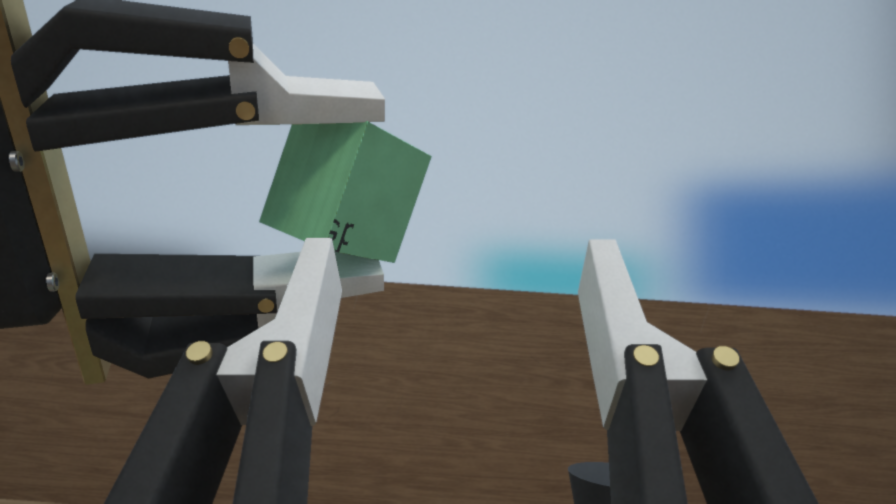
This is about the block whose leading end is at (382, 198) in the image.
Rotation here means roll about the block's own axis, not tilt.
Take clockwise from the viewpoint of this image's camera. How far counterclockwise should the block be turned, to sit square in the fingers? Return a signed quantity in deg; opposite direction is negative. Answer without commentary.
30

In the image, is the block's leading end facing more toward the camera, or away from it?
toward

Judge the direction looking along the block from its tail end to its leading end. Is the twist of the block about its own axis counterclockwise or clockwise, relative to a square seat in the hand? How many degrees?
counterclockwise, 30°

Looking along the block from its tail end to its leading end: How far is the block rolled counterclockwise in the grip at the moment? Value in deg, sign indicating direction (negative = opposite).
30
